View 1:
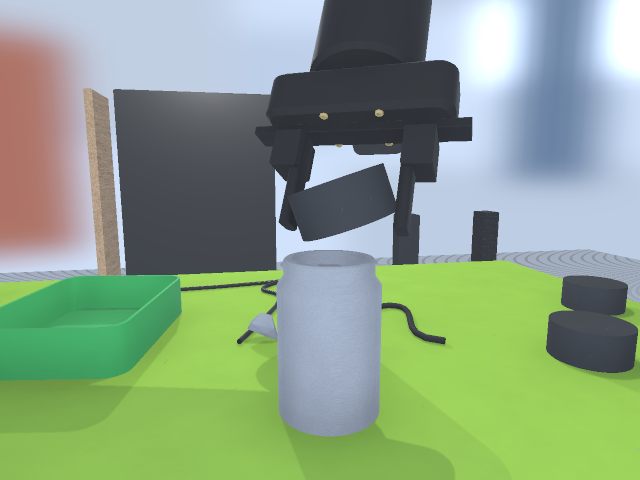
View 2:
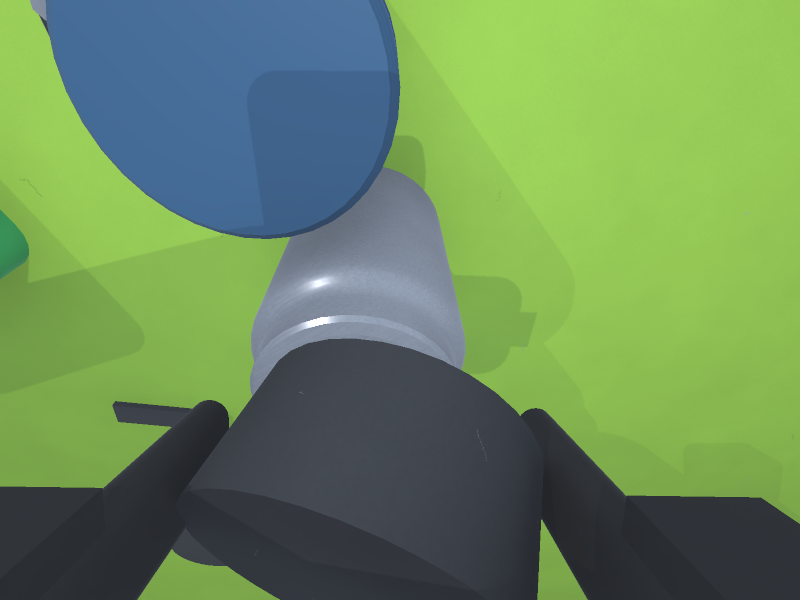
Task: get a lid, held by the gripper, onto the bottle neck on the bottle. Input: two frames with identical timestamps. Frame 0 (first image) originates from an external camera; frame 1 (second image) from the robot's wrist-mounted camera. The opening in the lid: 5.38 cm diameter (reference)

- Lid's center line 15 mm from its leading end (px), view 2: (368, 513)
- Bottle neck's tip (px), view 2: (355, 399)
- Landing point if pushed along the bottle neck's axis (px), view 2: (394, 375)
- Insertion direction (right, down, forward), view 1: [0.00, 0.99, 0.15]
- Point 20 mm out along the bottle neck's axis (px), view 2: (348, 472)
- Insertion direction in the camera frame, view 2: [-0.02, -0.59, 0.81]
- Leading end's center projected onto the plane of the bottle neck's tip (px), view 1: (349, 255)
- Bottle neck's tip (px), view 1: (329, 257)
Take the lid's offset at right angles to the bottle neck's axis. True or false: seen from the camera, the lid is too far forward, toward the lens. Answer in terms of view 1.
False
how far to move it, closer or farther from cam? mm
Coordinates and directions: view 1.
closer, 5.7 mm
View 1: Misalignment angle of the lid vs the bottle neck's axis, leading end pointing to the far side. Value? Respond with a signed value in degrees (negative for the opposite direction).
-1.3
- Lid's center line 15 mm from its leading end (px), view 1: (341, 200)
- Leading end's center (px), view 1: (350, 224)
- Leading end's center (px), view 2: (395, 441)
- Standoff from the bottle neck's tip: 18.4 mm
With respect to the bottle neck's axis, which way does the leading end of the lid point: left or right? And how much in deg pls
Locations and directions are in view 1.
19.0° right
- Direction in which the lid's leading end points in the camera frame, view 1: [0.33, 0.94, 0.11]
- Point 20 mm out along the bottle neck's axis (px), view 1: (329, 222)
